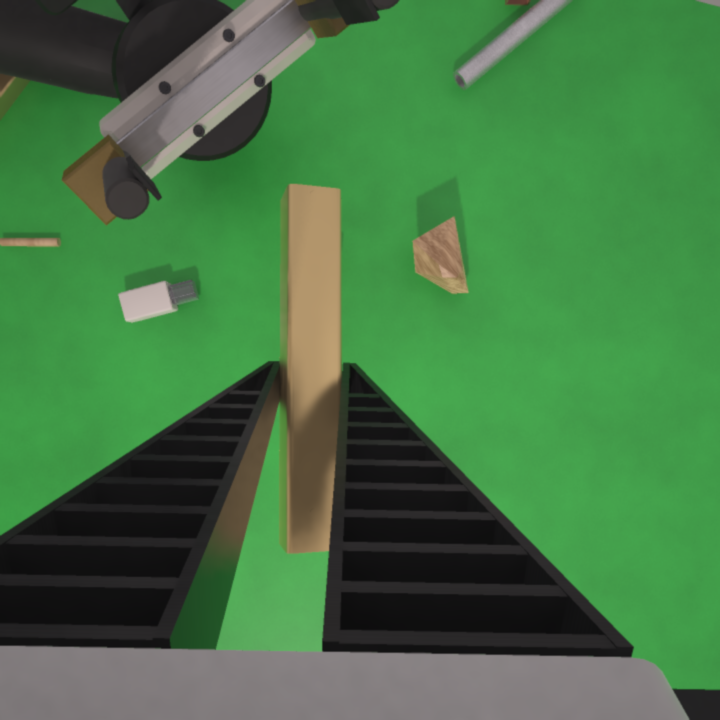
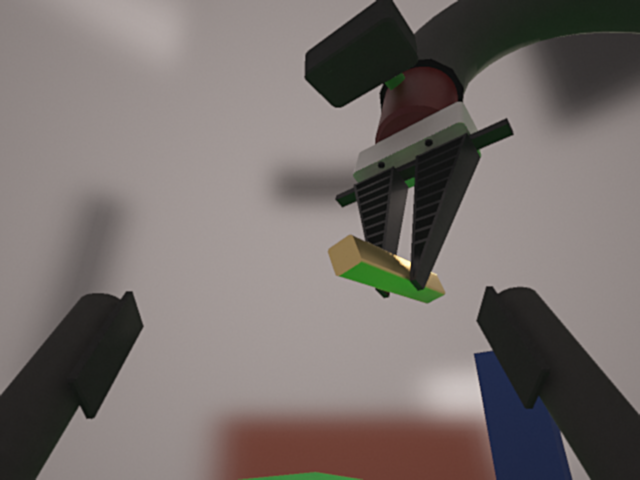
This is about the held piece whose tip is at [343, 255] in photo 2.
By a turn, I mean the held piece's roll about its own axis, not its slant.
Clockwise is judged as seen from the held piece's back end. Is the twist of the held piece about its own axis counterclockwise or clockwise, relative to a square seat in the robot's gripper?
Clockwise
